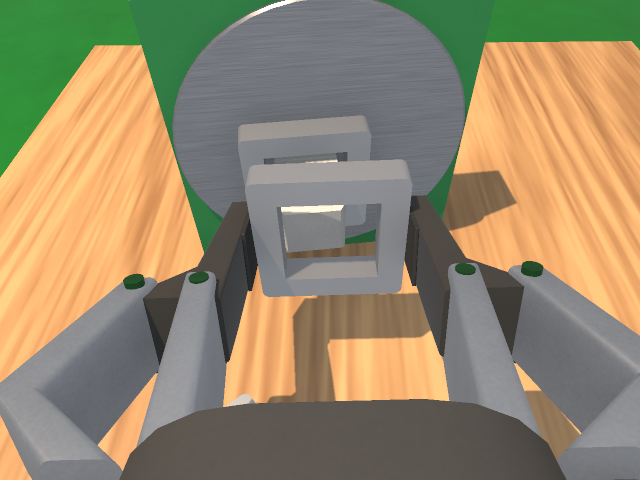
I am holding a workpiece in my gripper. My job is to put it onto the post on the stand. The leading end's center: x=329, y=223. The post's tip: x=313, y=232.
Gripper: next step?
Tilt the workpiece's tail end 5.1° right and 6.5° farther from the camera, pivoting on its leading end. Shift the workpiece 5.9 mm left and 10.1 mm farther from the camera. Then guide it straight on.
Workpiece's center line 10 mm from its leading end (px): x=330, y=243
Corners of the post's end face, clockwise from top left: x=284, y=215, x=340, y=210, x=340, y=247, x=288, y=252
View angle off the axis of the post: 46.9°
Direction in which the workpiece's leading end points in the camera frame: [-0.01, -0.67, 0.75]
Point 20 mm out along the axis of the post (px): x=319, y=275
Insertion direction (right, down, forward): [-0.11, -0.73, 0.67]
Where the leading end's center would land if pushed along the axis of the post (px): x=327, y=209
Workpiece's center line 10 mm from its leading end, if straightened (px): x=333, y=245
